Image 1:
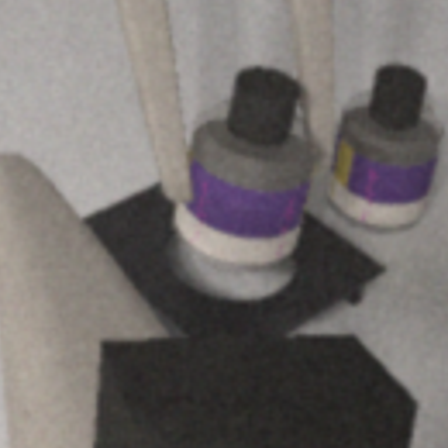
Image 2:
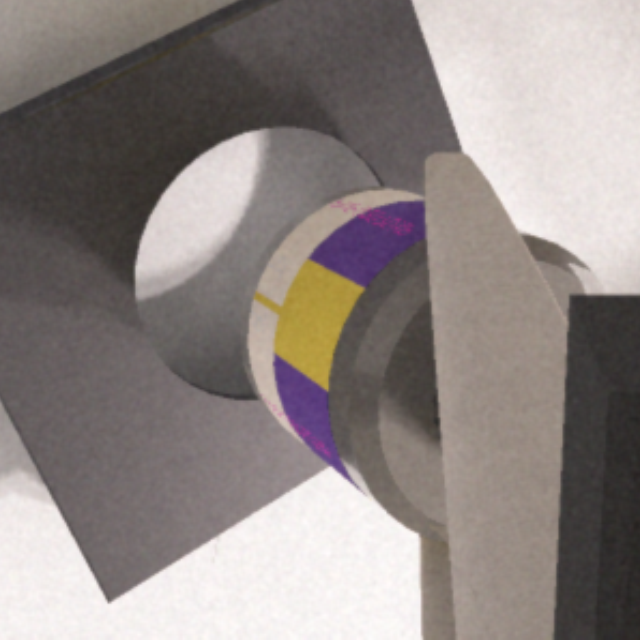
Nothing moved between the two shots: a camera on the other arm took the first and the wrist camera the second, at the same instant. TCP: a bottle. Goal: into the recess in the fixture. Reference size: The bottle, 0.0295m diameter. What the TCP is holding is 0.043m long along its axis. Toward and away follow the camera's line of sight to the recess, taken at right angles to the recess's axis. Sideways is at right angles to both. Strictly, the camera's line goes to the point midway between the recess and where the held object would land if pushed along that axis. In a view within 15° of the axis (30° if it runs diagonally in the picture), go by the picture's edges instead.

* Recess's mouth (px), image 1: [231, 253]
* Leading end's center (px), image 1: [232, 239]
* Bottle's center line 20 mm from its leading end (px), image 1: [249, 171]
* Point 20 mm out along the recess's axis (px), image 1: [240, 190]
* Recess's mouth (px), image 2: [273, 266]
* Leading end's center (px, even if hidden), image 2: [357, 313]
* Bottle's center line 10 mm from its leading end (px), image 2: [397, 335]
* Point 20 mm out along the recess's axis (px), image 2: [347, 323]
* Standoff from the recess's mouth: 10 mm
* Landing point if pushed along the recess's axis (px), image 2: [319, 284]
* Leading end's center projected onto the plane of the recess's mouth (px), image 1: [228, 271]
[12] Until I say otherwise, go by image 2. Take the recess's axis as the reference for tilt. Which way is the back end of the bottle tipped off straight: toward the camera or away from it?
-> The back end is tipped toward the camera.
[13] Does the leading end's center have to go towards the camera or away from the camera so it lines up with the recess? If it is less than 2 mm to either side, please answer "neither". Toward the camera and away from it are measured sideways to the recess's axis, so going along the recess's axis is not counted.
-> Towards
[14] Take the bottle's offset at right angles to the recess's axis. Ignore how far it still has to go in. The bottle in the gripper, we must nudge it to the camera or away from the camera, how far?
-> To the camera, 7 mm.
